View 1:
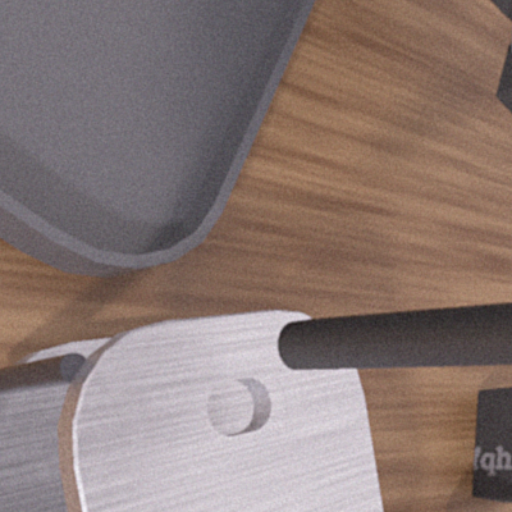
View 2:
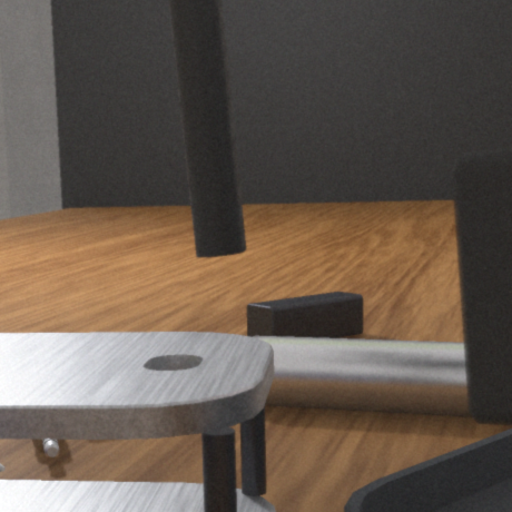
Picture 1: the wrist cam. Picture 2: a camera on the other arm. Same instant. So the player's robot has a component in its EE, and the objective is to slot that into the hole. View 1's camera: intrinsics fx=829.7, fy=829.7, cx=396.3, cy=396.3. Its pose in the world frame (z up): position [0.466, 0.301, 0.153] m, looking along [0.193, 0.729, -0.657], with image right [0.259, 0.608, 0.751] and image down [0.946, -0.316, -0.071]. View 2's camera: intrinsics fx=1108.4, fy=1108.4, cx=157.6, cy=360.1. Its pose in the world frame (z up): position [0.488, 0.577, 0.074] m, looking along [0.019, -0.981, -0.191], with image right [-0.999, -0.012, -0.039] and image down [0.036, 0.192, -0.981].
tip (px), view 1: (306, 344)
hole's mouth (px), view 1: (240, 406)
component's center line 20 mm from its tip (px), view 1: (401, 339)
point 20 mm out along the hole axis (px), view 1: (318, 398)
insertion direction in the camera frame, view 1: [-0.75, 0.07, 0.66]
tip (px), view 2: (221, 253)
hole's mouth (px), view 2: (173, 362)
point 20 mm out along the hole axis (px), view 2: (169, 246)
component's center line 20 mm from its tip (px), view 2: (209, 131)
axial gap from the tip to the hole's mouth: 18.7 mm
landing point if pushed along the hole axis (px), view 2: (224, 362)
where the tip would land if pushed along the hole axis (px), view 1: (233, 356)
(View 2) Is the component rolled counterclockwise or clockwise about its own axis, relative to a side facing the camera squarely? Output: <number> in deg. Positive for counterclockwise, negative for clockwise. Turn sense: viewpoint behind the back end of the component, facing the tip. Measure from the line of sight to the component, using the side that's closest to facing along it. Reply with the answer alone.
-7
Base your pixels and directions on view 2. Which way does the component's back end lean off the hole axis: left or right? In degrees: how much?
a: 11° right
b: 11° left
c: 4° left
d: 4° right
c
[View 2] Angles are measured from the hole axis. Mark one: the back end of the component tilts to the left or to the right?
left
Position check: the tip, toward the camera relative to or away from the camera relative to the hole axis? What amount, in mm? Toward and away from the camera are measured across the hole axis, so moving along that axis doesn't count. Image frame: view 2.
toward, 1.8 mm
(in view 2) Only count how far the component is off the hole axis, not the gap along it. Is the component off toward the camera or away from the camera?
toward the camera
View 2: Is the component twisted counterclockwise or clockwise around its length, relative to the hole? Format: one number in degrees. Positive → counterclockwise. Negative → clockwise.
0
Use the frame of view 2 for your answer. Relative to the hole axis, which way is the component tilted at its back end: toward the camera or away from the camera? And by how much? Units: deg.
away, 1°
